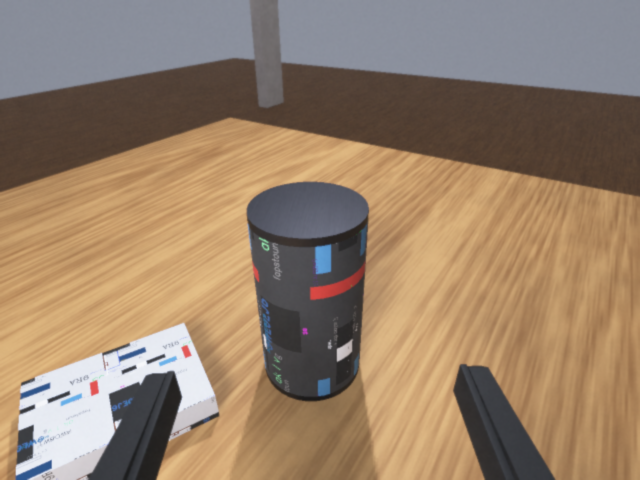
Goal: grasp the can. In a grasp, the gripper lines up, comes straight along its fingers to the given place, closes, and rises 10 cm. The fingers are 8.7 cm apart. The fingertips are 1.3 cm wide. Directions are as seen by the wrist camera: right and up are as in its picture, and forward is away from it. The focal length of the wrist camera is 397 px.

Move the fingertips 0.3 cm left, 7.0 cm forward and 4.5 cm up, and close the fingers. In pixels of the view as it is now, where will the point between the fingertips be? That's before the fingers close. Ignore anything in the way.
(312, 238)

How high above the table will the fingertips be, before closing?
11.8 cm

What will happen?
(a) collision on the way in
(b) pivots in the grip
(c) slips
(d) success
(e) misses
c

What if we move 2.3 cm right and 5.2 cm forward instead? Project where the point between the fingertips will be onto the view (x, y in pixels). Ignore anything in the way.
(369, 338)

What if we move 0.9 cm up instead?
(318, 350)

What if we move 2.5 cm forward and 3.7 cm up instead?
(318, 259)

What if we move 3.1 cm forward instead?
(318, 352)

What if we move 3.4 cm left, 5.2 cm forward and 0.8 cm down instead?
(241, 357)

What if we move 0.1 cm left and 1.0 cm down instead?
(314, 412)

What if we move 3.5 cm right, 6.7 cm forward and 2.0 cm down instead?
(391, 373)
